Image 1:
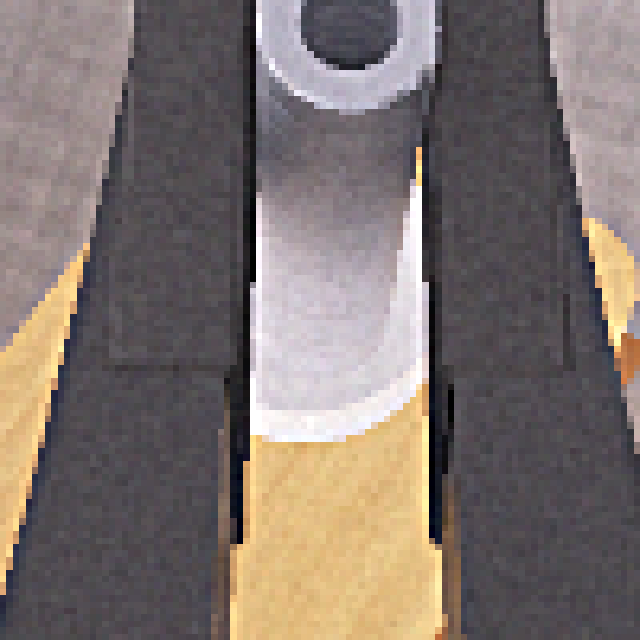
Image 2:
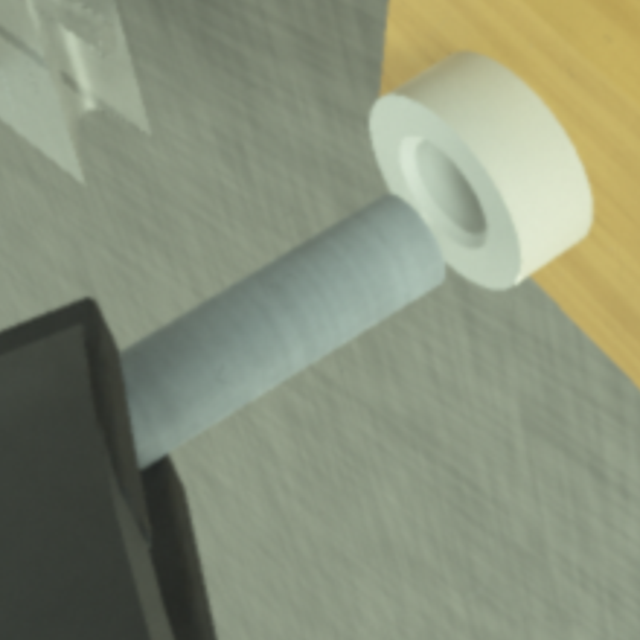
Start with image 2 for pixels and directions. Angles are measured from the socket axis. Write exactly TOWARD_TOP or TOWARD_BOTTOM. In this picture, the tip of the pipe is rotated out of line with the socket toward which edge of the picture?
TOWARD_BOTTOM

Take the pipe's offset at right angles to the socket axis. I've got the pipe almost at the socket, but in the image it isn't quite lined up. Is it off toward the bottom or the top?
bottom

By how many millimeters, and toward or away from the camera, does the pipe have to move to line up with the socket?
5.7 mm away from the camera.

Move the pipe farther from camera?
Yes
